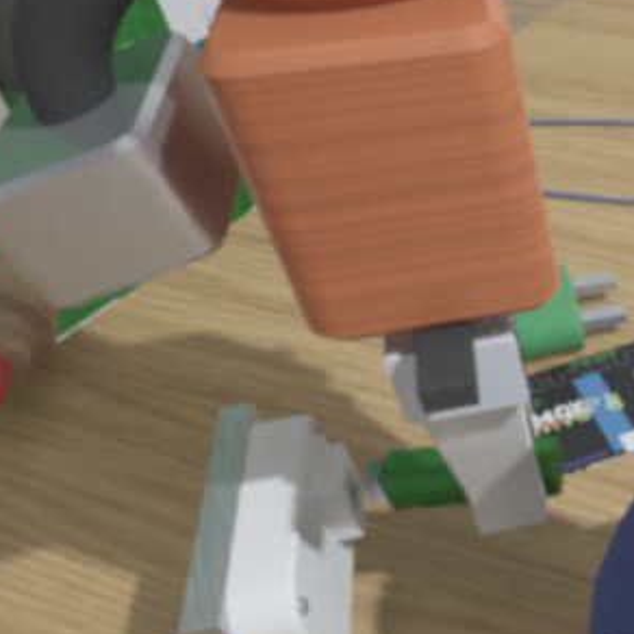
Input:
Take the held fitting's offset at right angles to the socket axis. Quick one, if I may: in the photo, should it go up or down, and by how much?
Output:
Down, 1.0 mm
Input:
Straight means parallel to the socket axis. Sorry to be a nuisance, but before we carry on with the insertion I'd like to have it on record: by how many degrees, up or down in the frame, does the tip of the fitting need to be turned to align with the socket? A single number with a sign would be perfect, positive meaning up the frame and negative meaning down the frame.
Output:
-6°
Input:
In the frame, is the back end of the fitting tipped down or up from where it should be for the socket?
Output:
down
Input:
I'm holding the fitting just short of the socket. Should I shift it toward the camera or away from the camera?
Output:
I should shift it toward the camera.
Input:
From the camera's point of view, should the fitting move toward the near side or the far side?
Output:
Toward the near side.
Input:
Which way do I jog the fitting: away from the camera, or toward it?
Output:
toward
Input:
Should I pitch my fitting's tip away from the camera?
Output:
No.
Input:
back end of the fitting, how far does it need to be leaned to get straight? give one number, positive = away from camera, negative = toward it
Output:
+10°
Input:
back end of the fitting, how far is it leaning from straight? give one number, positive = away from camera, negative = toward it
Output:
-10°
